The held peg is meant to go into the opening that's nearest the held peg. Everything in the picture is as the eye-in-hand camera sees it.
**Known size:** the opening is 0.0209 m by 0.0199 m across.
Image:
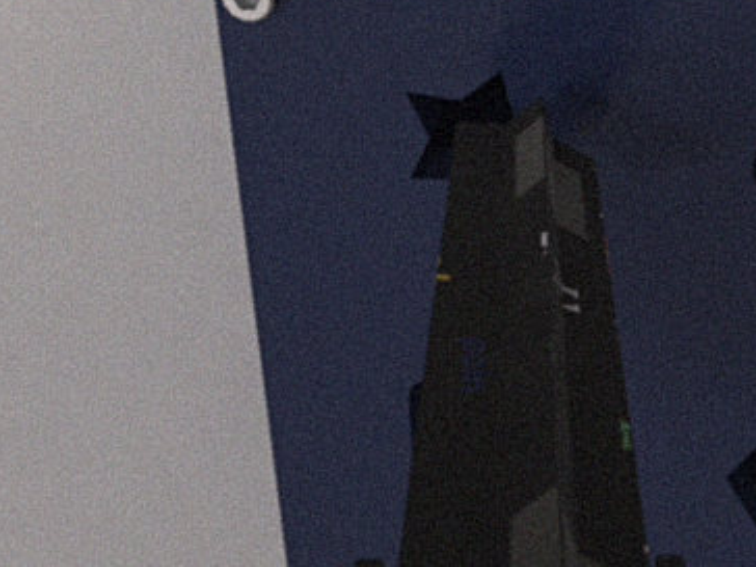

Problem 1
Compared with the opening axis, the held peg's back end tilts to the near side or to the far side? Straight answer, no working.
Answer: near side

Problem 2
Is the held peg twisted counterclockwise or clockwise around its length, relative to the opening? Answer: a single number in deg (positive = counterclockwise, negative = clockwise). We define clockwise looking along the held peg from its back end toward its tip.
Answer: 1

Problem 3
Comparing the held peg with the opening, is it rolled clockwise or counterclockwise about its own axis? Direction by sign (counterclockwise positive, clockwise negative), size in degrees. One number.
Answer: 1

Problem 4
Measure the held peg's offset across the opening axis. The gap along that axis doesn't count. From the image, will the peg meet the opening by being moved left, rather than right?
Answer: Yes

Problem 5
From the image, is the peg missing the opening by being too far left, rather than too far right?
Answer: No

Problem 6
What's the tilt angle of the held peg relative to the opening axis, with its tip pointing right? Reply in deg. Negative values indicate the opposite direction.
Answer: -8

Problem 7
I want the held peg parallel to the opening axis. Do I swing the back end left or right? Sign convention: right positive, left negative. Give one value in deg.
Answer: -8

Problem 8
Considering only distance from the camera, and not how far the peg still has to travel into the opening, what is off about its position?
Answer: It is too close to the camera

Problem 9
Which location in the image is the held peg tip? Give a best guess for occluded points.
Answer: (519, 160)

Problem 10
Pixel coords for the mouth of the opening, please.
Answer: (476, 141)

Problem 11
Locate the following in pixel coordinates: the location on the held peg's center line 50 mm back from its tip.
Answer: (517, 514)

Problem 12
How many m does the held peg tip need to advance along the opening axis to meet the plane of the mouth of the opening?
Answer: 0.007 m

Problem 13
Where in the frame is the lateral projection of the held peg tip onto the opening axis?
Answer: (463, 173)

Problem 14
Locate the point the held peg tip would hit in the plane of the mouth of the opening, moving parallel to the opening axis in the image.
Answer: (529, 128)

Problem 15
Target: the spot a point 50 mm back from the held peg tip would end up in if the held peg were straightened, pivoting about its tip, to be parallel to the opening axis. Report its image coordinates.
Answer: (402, 541)

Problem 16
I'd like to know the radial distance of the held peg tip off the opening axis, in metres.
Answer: 0.007 m
